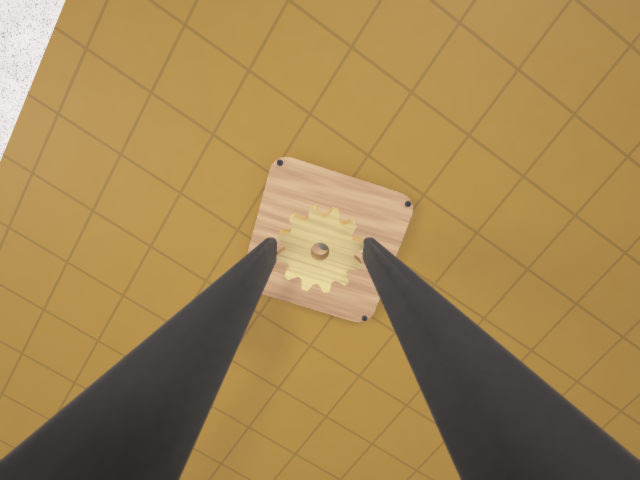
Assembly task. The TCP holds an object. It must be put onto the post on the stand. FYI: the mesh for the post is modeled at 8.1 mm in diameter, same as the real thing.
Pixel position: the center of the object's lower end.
[319, 246]

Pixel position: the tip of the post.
[325, 242]

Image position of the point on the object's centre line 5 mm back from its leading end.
[319, 249]

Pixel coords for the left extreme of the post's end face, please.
[317, 242]

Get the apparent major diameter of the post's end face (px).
16

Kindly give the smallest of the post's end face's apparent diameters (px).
15

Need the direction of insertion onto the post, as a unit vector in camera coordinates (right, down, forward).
[0.03, -0.22, 0.97]

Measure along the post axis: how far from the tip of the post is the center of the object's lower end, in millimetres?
Hard to tell when looking along the axis: roughly 0 to 14 mm. A look from the side would settle it.

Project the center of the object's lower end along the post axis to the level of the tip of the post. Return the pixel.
[320, 245]

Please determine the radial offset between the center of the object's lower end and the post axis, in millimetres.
3.4
